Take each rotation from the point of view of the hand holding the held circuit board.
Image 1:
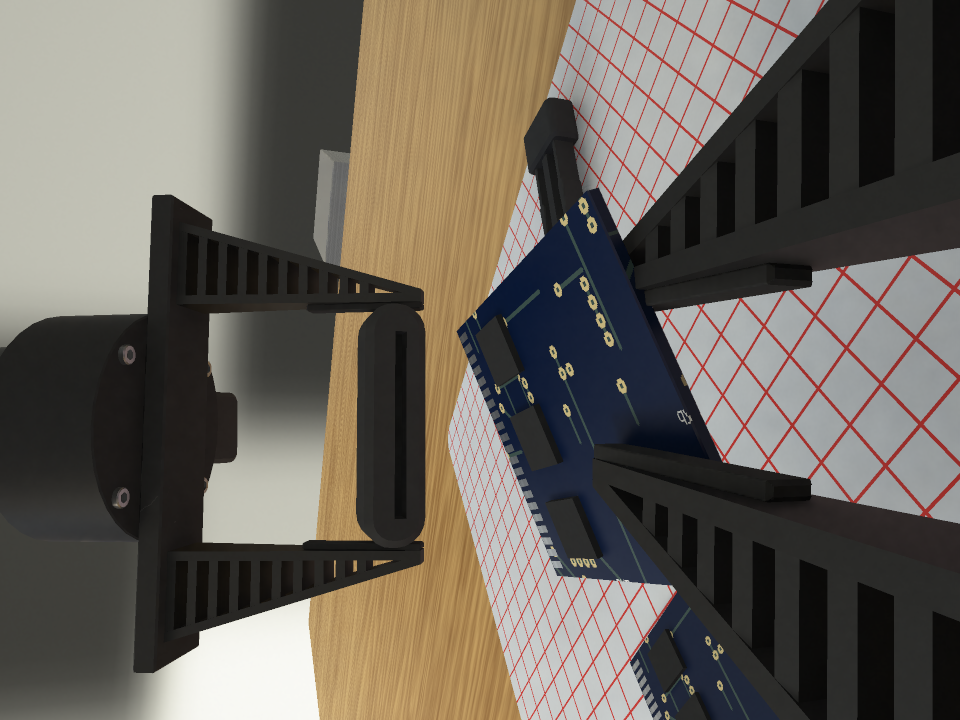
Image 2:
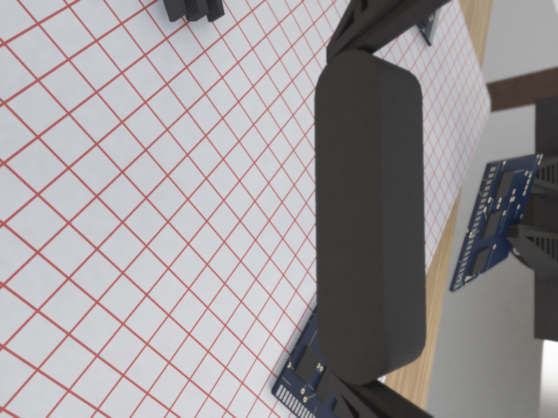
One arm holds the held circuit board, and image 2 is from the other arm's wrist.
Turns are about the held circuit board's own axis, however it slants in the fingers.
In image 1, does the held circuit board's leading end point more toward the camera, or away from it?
away
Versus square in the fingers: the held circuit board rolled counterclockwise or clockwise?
counterclockwise
